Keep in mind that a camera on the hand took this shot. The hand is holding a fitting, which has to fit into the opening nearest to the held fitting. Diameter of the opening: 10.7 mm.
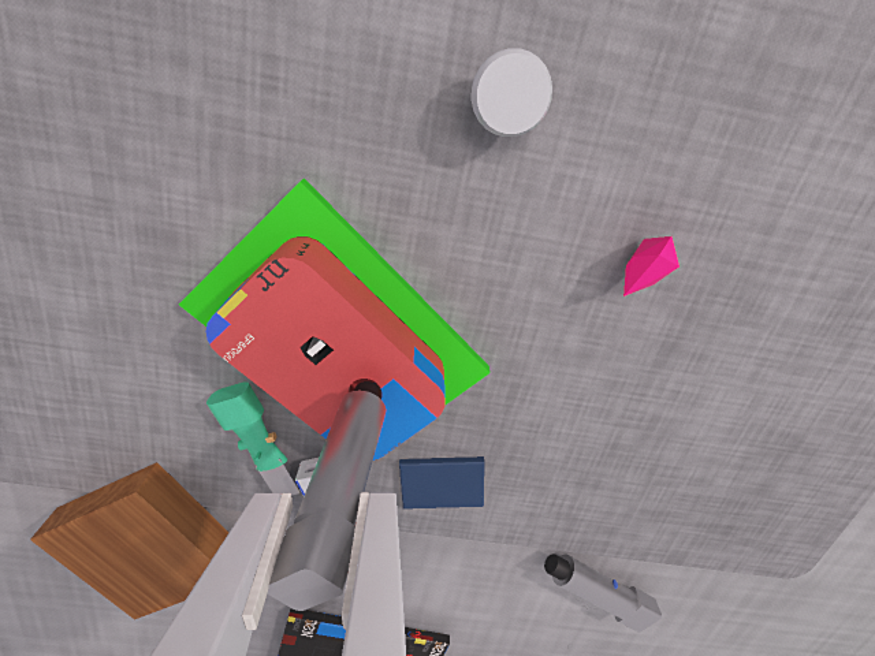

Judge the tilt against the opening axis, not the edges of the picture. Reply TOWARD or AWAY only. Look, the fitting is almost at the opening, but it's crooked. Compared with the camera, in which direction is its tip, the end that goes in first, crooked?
TOWARD
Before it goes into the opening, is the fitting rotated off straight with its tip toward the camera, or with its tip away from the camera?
It's rotated with its tip toward the camera.
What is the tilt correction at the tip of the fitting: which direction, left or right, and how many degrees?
Left, 5°
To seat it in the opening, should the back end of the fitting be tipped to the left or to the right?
right
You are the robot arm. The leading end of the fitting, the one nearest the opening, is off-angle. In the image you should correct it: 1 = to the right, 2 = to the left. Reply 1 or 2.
2
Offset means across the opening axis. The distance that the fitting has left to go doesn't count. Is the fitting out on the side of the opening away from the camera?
No
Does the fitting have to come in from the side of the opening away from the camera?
No
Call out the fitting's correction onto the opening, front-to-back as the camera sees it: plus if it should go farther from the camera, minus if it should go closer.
+2.0 mm
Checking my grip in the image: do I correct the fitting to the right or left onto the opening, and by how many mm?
Left, 1.1 mm
